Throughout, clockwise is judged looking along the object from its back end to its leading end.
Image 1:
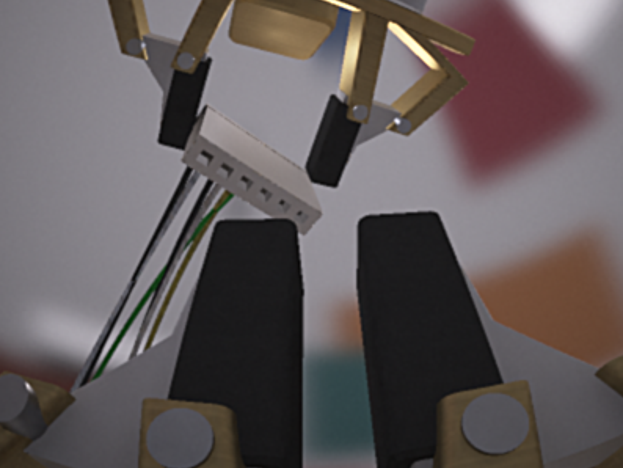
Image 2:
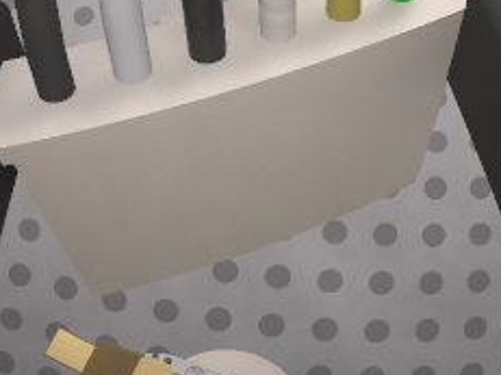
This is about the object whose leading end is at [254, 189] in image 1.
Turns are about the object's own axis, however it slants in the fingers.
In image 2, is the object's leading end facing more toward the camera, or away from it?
Away
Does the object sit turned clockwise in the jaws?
No
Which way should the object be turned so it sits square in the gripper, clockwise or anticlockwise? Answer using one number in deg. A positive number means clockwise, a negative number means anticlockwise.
+20
